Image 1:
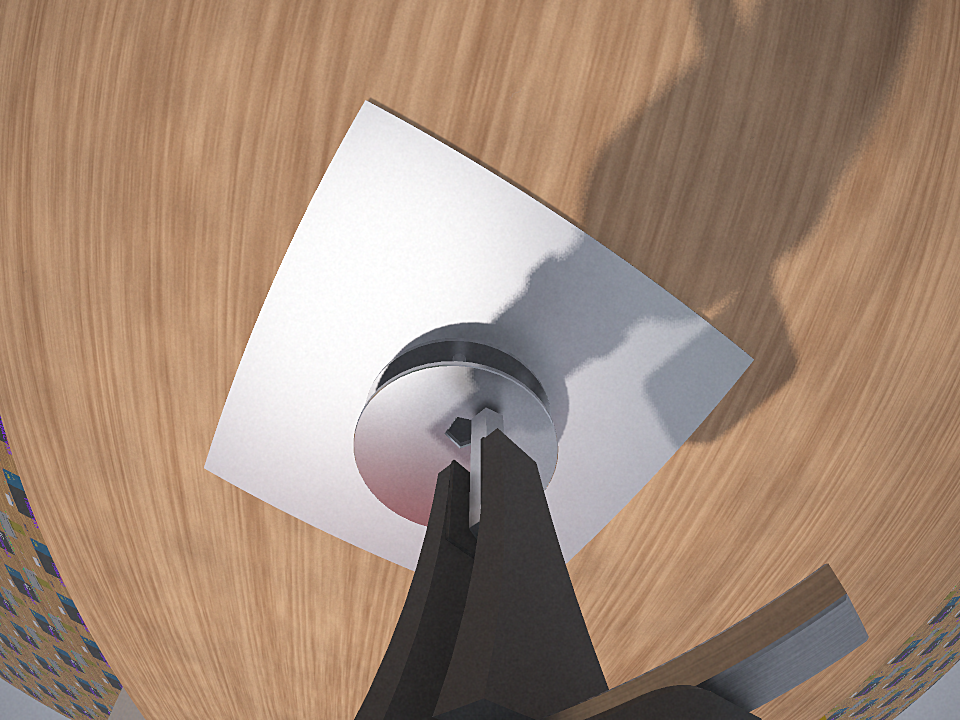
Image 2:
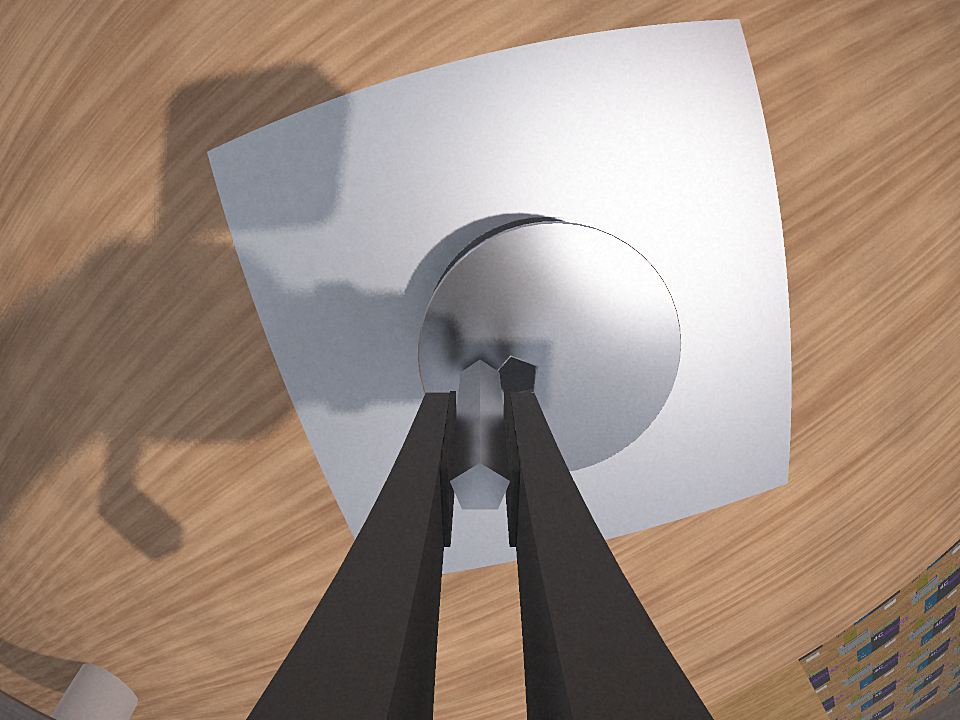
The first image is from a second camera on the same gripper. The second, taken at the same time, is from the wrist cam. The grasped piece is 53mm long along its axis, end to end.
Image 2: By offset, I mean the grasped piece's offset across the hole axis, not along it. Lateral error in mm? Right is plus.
-10.1 mm

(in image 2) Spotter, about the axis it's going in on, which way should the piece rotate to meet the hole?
Counterclockwise

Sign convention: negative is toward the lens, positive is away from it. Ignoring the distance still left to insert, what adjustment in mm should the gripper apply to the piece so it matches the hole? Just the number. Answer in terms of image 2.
2.0

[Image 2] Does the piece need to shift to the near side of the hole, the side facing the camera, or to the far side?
far
